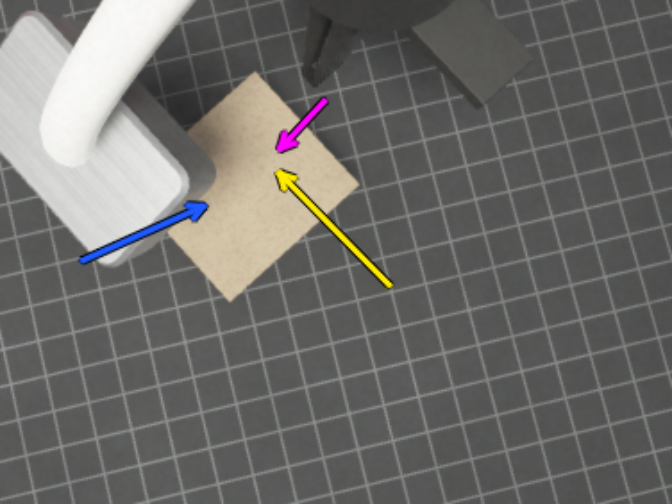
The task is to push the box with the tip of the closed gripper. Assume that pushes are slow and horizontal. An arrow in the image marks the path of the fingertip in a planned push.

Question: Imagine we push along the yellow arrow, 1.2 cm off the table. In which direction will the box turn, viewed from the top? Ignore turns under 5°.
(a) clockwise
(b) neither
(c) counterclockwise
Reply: c
